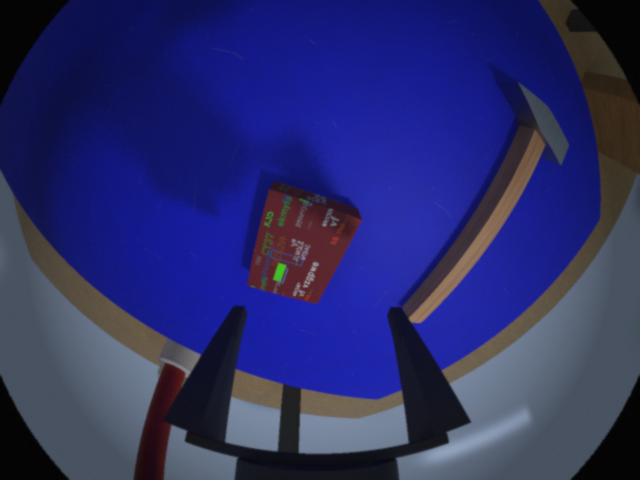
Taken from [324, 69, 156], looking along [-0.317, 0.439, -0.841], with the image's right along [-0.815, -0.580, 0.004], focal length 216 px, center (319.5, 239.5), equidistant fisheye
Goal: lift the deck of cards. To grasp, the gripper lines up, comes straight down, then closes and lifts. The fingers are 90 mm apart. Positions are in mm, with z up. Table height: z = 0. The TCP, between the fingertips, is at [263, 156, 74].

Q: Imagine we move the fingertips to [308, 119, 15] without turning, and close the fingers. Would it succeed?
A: No
